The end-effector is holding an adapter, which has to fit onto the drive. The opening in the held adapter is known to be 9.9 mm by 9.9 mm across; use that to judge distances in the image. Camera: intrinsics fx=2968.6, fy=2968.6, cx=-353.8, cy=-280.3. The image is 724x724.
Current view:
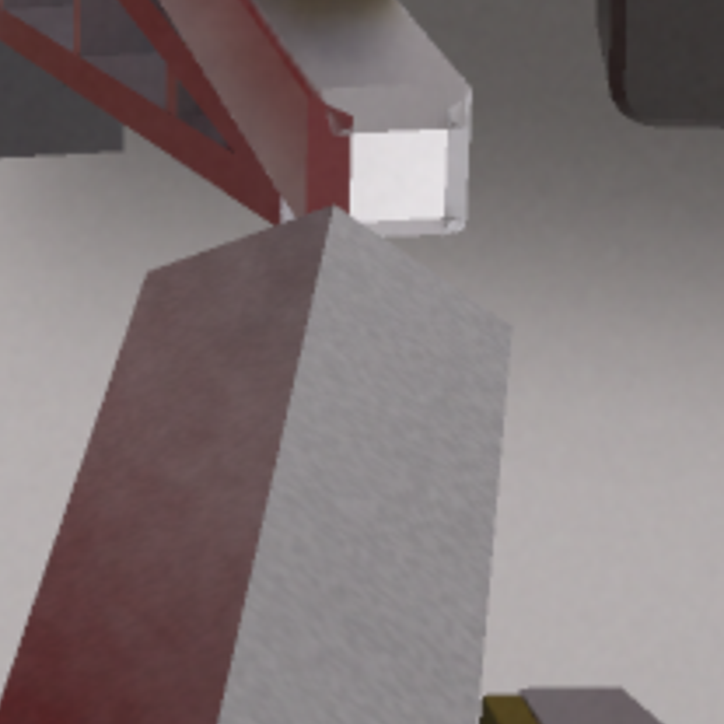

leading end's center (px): (319, 388)
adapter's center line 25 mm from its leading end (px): (265, 650)
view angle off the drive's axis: 29°
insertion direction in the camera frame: [-0.06, -0.26, 0.96]
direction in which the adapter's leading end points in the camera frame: [0.31, -0.28, 0.91]
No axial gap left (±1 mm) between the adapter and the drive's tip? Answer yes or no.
no
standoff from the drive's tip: 12.2 mm
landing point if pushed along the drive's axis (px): (261, 286)
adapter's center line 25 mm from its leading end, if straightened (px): (469, 652)
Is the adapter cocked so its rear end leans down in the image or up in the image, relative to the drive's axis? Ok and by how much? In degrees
down, 1°
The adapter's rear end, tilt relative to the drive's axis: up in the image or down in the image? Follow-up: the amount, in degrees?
down, 1°
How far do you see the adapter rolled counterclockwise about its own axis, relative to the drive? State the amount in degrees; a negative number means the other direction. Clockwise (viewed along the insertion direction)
-2
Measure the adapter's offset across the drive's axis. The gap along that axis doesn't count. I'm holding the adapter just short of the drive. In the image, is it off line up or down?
down
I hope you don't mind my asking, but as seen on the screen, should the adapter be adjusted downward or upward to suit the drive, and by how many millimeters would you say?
Upward, 6.7 mm
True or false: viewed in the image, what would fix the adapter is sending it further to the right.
True
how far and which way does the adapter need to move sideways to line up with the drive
7.5 mm right
